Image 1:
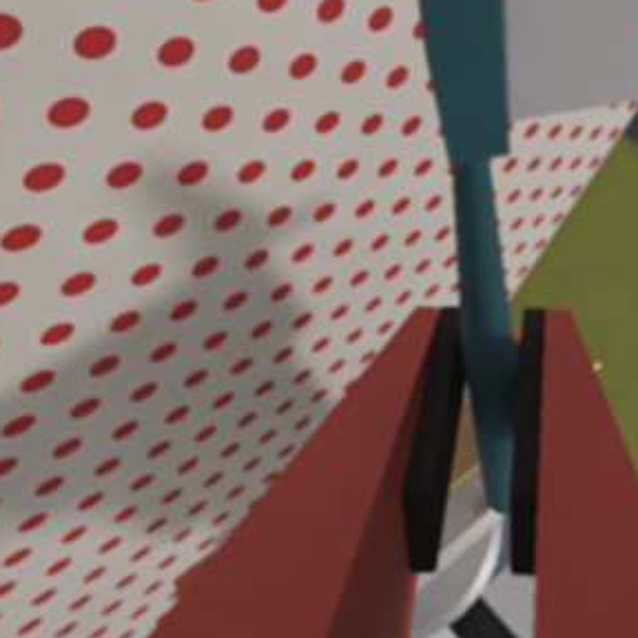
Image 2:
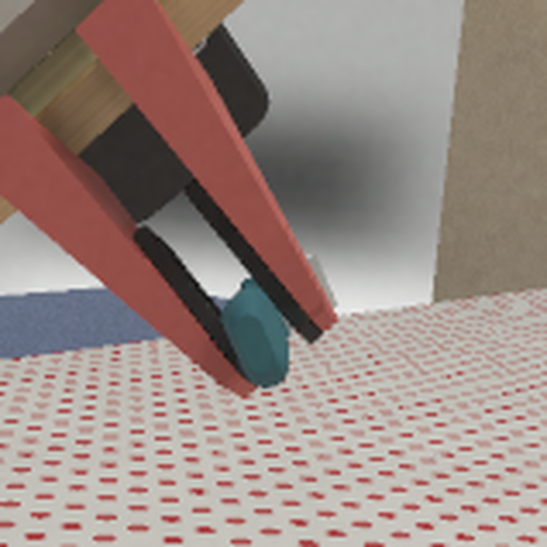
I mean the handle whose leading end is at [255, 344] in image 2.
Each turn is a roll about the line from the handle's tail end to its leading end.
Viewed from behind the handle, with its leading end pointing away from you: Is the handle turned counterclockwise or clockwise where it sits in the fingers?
counterclockwise

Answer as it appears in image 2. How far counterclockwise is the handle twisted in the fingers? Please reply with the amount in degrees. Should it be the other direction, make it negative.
-15.4

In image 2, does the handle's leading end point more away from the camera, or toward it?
toward
